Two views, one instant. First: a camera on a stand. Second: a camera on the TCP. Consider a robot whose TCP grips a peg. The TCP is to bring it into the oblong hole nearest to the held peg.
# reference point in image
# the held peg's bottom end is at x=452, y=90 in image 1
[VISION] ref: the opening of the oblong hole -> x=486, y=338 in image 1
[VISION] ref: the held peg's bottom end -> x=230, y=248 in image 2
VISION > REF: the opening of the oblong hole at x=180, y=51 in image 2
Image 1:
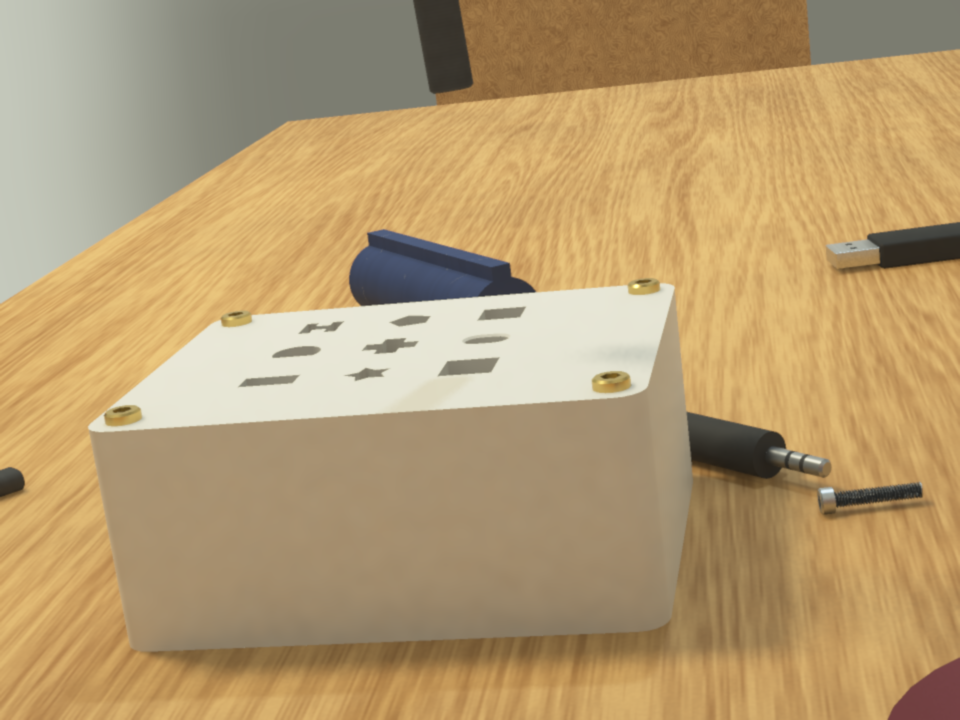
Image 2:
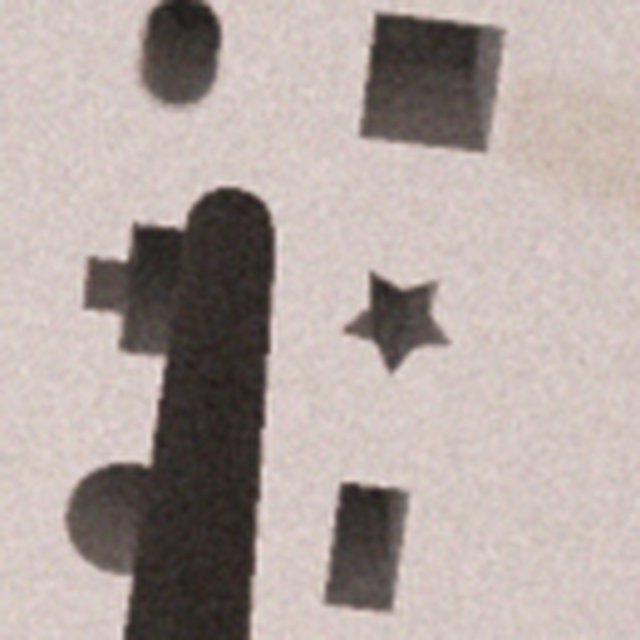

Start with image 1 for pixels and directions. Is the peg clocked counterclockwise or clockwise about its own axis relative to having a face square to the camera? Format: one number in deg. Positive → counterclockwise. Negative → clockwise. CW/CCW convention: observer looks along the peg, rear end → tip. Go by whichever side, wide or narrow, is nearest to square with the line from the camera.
-5
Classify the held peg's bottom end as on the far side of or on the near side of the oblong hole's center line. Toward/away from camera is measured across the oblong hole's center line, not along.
near side
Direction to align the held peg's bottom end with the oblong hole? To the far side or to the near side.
far side
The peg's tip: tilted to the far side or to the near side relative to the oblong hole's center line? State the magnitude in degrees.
0 degrees
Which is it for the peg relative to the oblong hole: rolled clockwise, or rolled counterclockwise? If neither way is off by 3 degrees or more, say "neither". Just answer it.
counterclockwise
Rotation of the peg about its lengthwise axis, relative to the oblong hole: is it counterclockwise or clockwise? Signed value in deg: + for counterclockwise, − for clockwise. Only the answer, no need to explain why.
7
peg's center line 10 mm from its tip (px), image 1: x=440, y=28
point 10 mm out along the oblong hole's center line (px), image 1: x=479, y=282
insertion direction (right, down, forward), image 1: [0.12, 0.96, 0.26]
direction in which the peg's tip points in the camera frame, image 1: [0.18, 0.95, 0.25]
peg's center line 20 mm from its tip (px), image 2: x=214, y=397
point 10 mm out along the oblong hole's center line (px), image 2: x=173, y=89
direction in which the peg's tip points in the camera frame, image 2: [0.01, -0.33, 0.94]
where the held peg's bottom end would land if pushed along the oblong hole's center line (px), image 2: x=252, y=53
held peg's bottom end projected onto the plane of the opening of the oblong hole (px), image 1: x=484, y=346
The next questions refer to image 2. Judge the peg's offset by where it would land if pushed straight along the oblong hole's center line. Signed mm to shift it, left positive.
4.8 mm
